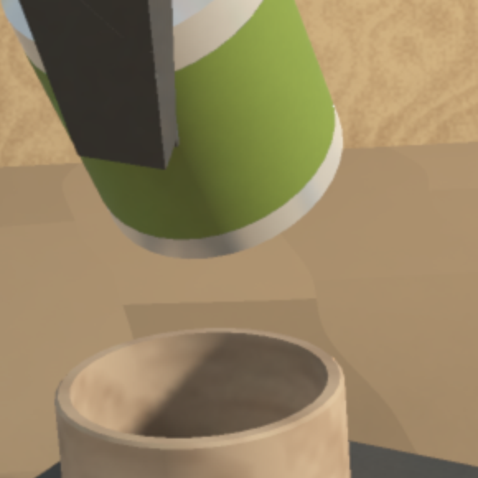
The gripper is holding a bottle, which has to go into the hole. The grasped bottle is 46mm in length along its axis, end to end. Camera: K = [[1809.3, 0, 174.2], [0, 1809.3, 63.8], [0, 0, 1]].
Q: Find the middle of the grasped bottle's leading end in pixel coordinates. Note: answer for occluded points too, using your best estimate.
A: (228, 174)
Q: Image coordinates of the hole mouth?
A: (198, 381)
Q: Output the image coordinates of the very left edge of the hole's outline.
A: (69, 391)
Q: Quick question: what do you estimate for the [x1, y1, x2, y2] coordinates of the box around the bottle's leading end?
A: [130, 98, 329, 255]
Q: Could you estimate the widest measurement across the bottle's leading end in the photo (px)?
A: 207
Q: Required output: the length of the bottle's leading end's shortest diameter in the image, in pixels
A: 144
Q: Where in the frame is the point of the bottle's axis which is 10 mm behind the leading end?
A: (199, 111)
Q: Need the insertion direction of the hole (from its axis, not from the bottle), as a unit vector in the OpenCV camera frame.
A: [0.08, 0.97, 0.23]
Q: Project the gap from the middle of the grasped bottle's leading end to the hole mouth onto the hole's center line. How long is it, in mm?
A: 24.3 mm
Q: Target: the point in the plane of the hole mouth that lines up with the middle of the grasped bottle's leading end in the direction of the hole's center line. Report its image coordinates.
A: (243, 384)
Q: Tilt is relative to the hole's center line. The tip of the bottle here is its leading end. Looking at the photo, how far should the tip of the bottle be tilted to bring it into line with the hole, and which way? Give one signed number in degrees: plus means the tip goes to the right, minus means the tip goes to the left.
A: -14.7°
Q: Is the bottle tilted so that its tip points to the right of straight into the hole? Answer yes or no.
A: yes
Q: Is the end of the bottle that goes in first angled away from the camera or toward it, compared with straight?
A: away
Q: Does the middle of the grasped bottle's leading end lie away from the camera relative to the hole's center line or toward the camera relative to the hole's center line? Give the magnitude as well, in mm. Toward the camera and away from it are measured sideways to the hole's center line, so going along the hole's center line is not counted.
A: 1.7 mm toward
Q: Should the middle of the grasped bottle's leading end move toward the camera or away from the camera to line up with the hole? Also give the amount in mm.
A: 1.7 mm away
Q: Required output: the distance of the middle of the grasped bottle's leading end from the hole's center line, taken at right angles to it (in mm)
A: 5.2
